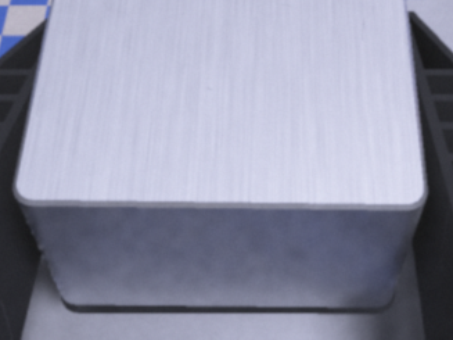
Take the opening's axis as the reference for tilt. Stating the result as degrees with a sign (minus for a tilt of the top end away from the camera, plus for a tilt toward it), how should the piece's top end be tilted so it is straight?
-3°

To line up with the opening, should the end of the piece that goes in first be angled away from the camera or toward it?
toward

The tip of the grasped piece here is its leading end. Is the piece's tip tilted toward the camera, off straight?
No.
